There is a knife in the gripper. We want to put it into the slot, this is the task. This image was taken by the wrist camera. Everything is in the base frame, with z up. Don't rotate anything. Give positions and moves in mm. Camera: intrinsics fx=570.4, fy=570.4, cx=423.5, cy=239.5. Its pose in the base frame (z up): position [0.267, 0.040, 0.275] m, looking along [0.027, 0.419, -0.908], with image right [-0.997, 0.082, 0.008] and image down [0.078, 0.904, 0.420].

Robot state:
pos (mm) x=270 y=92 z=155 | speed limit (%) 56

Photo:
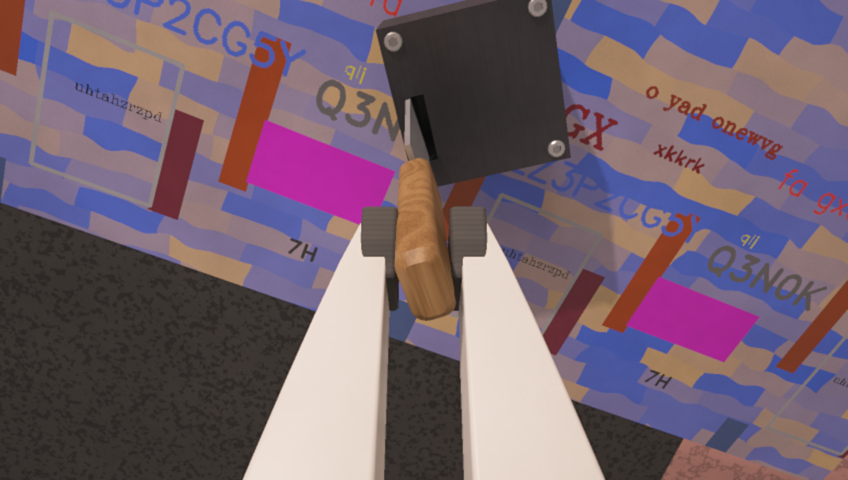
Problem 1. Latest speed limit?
56%
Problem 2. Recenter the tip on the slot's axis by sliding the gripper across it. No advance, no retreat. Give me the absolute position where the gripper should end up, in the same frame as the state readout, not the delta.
x=267 y=95 z=155
